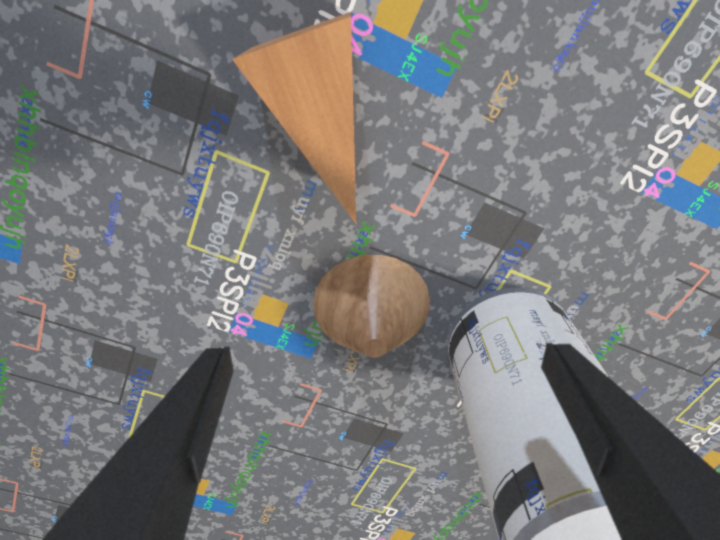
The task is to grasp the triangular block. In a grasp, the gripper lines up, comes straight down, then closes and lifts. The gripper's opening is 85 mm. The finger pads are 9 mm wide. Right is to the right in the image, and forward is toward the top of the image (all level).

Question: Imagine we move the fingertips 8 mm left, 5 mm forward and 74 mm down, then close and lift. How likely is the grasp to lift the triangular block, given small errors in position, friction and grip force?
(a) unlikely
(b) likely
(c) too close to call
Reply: c

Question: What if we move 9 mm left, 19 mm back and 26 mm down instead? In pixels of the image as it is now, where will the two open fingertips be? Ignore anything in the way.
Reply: (228, 351) and (479, 348)

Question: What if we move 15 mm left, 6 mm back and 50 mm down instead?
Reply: (222, 283) and (453, 281)
